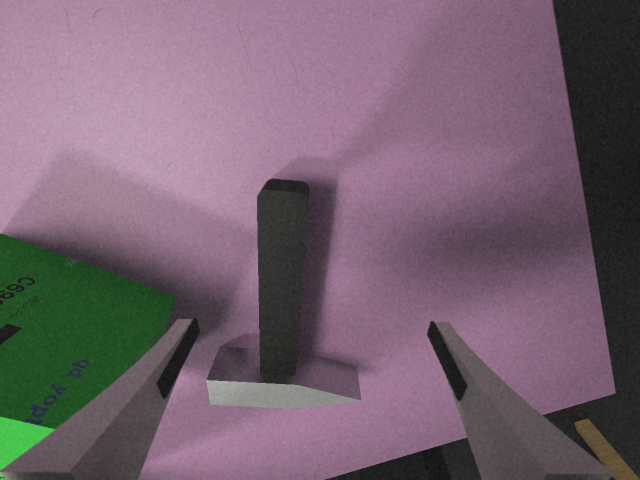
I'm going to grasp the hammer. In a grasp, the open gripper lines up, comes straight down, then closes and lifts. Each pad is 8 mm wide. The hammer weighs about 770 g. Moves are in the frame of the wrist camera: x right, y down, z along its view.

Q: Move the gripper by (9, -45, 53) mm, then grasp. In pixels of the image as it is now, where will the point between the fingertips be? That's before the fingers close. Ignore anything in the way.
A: (331, 224)

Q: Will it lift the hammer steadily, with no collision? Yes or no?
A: No

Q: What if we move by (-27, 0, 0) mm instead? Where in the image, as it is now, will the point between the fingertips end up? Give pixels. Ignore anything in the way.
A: (248, 326)

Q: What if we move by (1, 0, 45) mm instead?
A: (317, 301)
